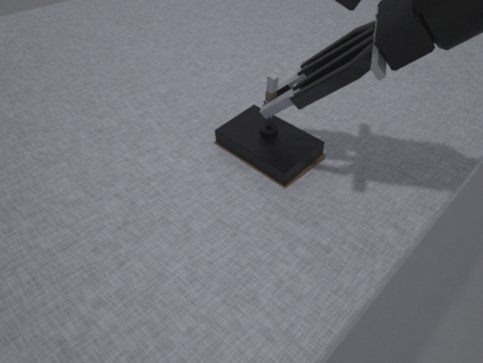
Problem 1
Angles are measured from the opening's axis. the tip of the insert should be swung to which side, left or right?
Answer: right
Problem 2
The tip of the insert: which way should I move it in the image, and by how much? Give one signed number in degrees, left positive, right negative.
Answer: -4°
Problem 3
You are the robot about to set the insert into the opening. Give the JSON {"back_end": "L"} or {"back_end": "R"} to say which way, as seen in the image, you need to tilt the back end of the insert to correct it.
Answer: {"back_end": "L"}
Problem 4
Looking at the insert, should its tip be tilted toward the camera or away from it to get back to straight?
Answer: toward
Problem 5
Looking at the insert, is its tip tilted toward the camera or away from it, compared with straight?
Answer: away
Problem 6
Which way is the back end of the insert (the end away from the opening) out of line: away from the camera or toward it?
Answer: Toward it
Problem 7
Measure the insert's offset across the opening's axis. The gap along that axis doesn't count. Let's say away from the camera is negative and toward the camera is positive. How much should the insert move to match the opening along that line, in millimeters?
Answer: +10.6 mm
